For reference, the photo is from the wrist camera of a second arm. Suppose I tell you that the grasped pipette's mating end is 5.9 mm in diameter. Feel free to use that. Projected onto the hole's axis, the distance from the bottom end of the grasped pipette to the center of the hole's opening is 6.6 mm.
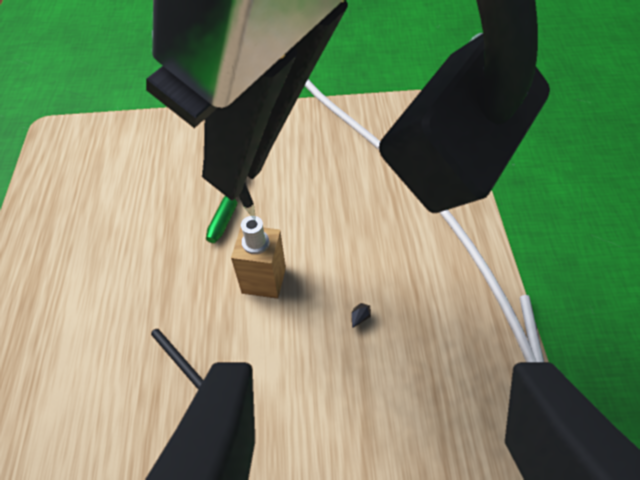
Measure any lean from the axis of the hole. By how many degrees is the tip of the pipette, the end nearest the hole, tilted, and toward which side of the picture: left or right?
7° to the right
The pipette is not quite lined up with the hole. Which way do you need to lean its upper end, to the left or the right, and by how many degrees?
To the right, 7°
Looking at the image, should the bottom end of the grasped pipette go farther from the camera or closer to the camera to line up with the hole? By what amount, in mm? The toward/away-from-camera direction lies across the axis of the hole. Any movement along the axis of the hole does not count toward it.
2.6 mm farther
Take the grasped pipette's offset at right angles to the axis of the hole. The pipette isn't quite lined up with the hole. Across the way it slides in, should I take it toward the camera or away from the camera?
away
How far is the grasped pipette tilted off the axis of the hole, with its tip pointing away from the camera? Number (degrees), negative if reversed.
2
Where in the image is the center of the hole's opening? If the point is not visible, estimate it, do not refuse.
[251, 224]
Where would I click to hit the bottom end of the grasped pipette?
[255, 220]
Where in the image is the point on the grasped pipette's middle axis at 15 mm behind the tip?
[248, 204]
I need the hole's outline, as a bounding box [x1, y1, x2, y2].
[245, 219, 257, 229]
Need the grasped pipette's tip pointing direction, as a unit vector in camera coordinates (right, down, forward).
[0.13, 0.52, 0.84]
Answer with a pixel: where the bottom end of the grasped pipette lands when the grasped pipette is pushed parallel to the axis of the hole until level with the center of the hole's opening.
[256, 227]
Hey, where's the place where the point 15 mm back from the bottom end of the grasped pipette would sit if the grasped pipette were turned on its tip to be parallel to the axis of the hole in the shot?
[251, 203]
